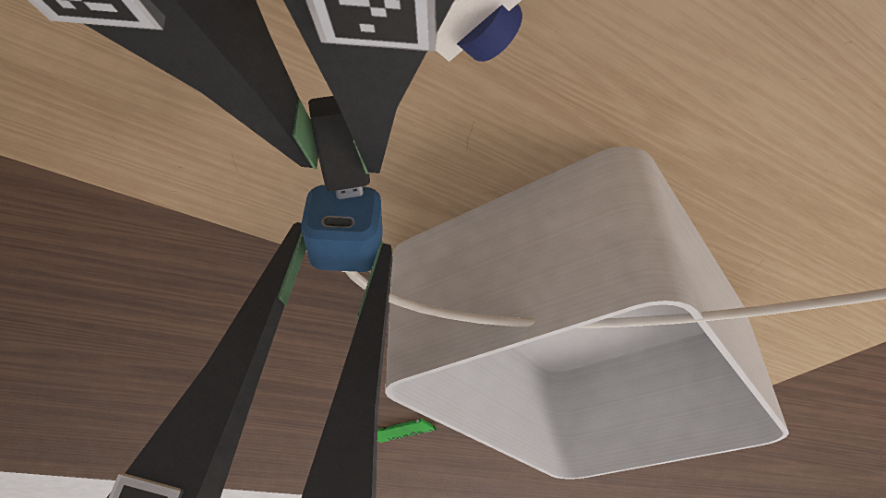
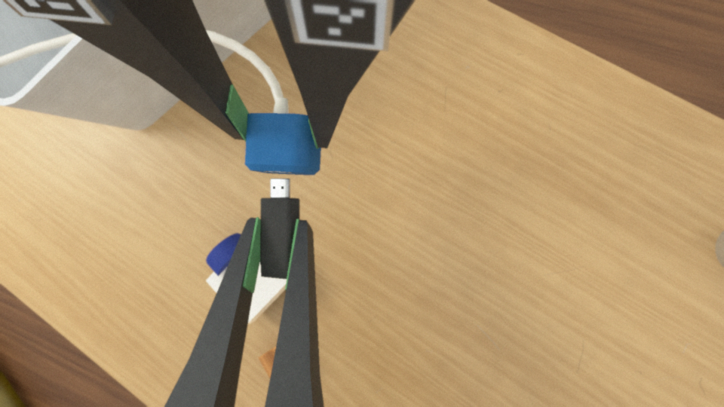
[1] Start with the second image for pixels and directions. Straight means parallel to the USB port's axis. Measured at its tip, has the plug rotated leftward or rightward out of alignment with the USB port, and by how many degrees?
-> Leftward, 3°
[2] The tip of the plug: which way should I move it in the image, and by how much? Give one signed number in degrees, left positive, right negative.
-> -3°
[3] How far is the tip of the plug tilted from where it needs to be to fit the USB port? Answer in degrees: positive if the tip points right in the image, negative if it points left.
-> -3°
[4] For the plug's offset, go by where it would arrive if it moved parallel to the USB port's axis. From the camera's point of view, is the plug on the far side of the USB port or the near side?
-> The far side
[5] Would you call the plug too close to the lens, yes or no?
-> No
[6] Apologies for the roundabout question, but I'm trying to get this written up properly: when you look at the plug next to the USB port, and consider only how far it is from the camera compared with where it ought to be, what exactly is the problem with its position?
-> It's too far from the camera
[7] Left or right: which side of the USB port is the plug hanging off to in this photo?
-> right
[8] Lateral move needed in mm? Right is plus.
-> -1.0 mm
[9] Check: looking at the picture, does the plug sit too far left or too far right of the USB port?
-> Too far right
